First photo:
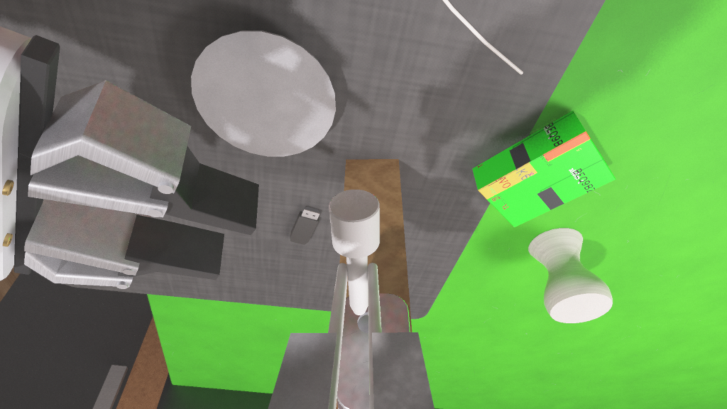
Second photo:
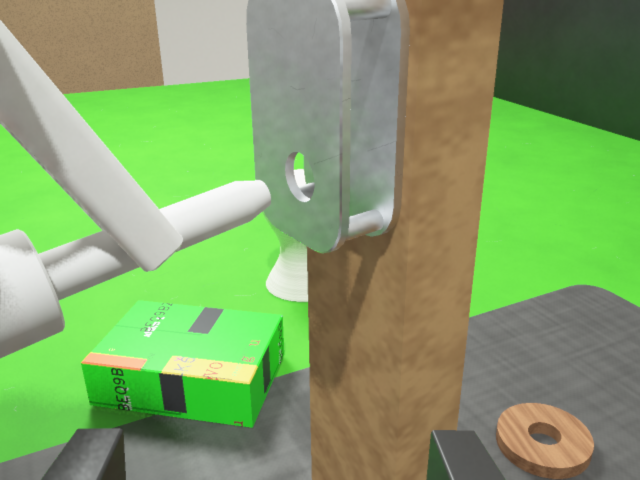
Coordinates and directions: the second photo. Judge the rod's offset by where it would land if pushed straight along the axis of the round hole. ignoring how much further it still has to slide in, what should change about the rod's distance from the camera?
make it farther
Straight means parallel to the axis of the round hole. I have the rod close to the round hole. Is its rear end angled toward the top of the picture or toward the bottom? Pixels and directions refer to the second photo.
Bottom
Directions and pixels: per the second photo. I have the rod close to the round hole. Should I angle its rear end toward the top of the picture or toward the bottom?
Top
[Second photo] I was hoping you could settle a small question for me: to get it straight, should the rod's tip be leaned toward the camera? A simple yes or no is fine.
No
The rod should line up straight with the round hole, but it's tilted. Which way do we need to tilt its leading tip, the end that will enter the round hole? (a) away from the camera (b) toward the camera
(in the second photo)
a
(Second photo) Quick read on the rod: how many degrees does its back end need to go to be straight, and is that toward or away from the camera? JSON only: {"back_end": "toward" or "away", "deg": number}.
{"back_end": "toward", "deg": 2}
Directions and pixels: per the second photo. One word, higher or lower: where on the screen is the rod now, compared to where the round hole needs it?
lower
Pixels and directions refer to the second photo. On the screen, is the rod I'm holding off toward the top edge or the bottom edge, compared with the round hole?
bottom
